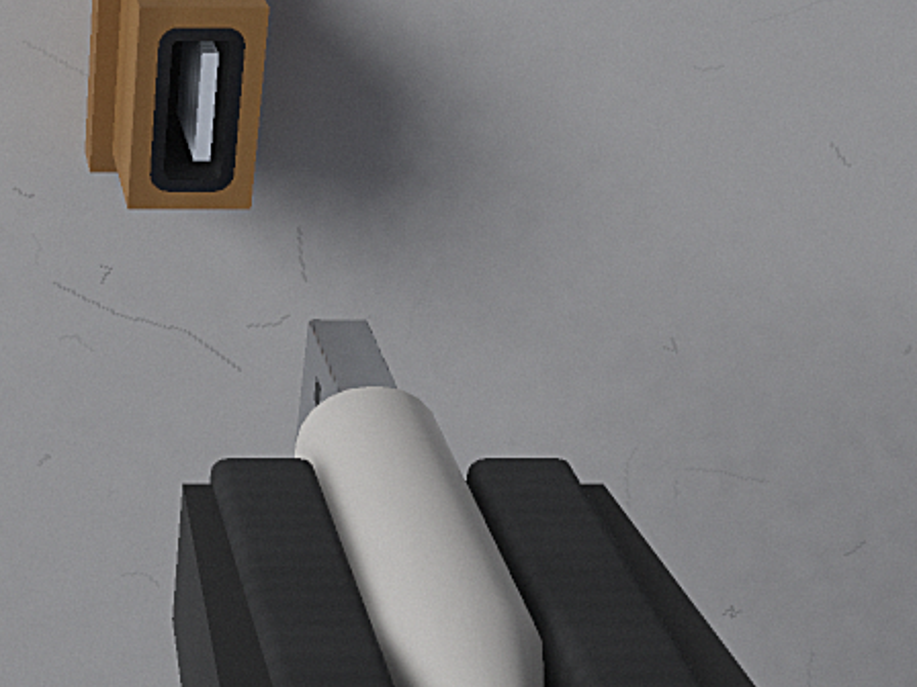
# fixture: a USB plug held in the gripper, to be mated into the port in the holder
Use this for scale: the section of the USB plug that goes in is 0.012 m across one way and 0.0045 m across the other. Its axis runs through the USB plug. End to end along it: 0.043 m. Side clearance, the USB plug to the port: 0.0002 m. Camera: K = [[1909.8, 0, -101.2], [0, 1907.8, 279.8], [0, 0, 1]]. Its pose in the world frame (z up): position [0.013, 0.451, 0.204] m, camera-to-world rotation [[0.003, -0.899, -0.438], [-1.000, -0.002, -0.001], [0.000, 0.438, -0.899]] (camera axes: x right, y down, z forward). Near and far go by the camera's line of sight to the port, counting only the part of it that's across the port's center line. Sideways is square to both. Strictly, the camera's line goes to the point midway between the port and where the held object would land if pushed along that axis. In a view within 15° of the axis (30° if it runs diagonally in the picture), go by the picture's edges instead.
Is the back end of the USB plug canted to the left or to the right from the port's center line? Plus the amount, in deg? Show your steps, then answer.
Leading end at (329, 387)
30 mm back along its center line: (421, 620)
If it were straight, that would be at (426, 620)
The difference has a component of 4.8 px to the left
At about 16.22 px/mm, that's 4.8 / 16.22 = 0.3 mm
Its back end leans asin(0.3 / 30) = 1° that way, so its leading end points to the right
Final answer: 1° left
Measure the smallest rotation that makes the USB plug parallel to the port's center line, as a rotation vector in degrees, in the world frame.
[1, 0, 0]
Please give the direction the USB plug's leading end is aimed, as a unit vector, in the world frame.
[0.00, -0.01, -1.00]
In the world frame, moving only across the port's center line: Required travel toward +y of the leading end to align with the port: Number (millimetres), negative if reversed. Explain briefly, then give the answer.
Move to the right ≈ -1.6 mm, along [0.41, -0.91, 0.00]
Move away from the viewer ≈ -16.5 mm, along [-0.91, -0.41, 0.00]
y: -1.6 × -0.91 + -16.5 × -0.41 = 8.2 mm
Final answer: 8.2
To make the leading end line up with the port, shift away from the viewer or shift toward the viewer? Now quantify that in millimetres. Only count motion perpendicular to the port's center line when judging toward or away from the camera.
16.5 mm toward
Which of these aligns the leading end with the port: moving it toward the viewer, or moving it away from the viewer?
toward
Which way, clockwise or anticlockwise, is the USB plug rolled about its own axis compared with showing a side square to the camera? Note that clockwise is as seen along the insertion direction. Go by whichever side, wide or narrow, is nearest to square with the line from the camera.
clockwise
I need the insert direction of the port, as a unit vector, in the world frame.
[0.00, 0.00, -1.00]
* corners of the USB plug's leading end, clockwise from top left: (307, 317), (367, 318), (351, 454), (293, 454)
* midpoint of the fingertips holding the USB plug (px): (379, 542)
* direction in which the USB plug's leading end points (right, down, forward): [0.01, -0.44, 0.90]
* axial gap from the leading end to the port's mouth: 21.7 mm
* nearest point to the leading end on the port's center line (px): (237, 216)
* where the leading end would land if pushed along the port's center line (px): (279, 266)
